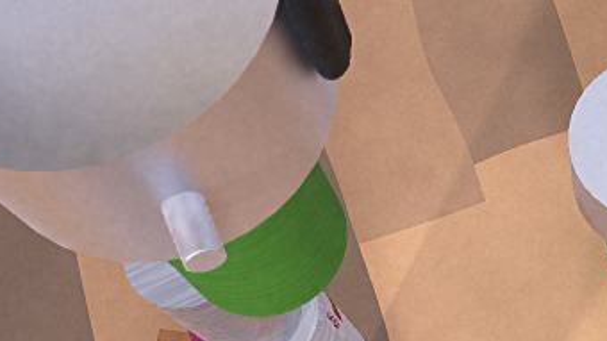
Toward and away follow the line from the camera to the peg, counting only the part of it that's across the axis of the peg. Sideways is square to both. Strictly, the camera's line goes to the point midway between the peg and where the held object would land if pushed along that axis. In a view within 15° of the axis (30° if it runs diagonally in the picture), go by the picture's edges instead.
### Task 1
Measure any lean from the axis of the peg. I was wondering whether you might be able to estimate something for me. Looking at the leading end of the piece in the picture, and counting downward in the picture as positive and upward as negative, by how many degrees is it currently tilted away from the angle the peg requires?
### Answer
+3°
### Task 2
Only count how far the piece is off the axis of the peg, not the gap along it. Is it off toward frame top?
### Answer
Yes
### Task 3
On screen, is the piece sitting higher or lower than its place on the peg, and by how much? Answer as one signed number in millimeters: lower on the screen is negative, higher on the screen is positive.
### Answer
+10.0 mm
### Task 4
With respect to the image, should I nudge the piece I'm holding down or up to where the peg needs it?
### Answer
down
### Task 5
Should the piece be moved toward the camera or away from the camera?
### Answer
away from the camera
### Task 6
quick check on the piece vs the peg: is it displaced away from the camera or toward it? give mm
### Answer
toward the camera, 9.3 mm
